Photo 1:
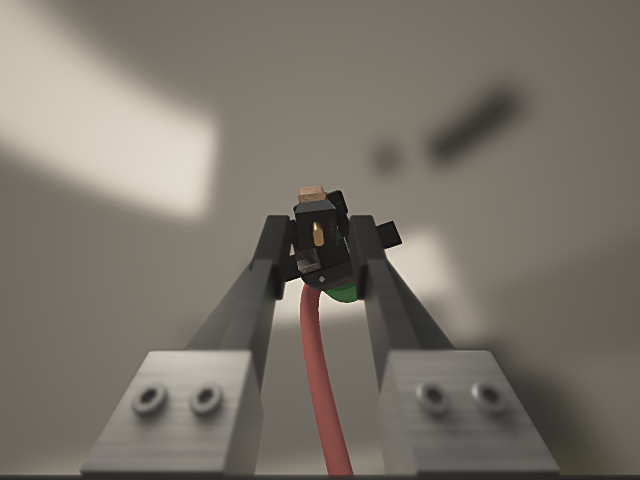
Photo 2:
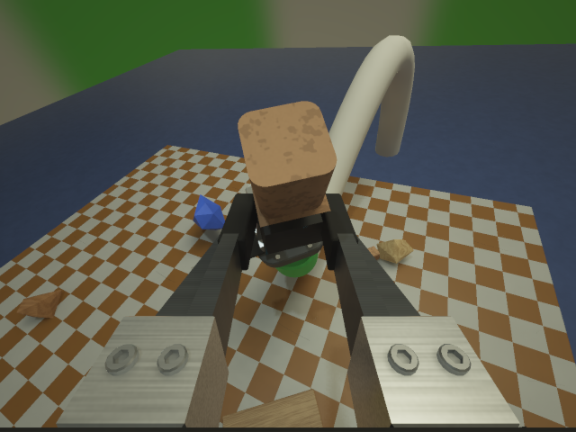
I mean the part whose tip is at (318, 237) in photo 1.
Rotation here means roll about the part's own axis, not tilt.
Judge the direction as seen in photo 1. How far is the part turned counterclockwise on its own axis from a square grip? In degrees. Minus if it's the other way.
-14

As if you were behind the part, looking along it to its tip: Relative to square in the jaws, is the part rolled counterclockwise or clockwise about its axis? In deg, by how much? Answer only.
Counterclockwise, 14 degrees

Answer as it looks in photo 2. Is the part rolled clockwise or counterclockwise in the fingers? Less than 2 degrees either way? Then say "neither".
Counterclockwise

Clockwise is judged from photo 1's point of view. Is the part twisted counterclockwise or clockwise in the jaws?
Clockwise
